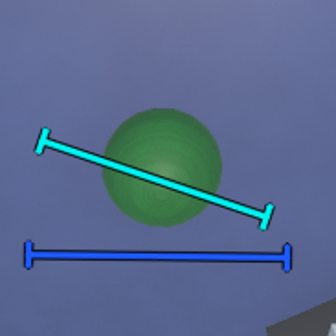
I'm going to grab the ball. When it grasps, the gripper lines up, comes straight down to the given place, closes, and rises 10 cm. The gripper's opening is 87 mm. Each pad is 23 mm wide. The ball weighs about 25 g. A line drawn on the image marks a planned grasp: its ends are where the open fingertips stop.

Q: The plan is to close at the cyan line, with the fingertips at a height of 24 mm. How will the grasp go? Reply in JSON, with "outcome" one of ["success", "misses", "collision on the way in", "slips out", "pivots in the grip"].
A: {"outcome": "success"}
